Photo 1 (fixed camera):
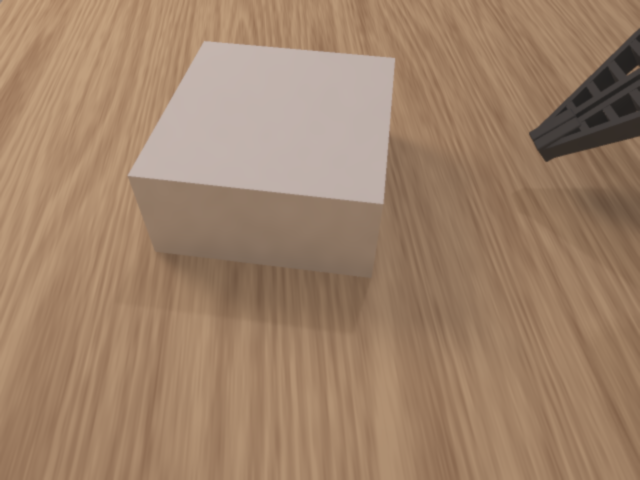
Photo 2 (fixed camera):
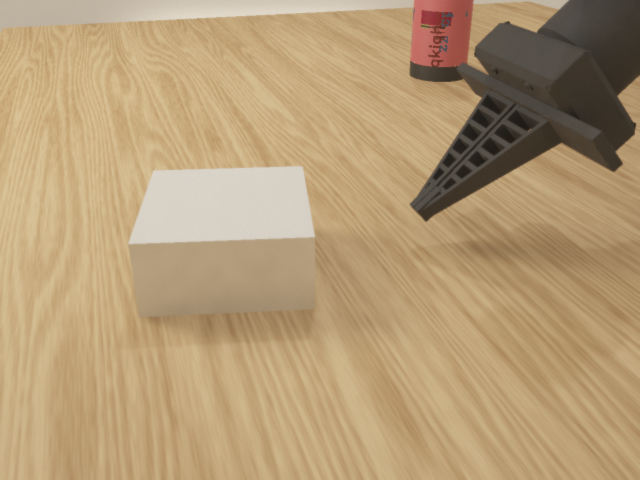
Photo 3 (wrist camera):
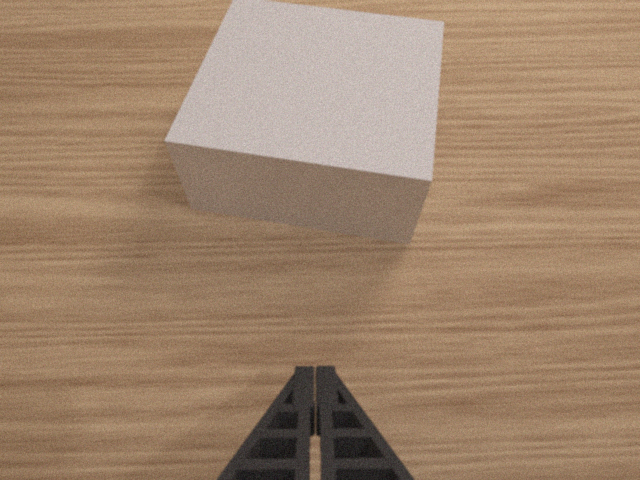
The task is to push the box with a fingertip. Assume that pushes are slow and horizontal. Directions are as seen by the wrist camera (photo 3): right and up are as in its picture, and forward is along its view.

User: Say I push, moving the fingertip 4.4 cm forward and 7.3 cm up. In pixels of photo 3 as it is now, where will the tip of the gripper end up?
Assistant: (316, 145)

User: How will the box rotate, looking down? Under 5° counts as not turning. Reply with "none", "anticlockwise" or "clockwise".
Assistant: none

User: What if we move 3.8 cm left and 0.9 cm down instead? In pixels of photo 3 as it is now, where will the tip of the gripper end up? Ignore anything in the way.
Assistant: (175, 412)
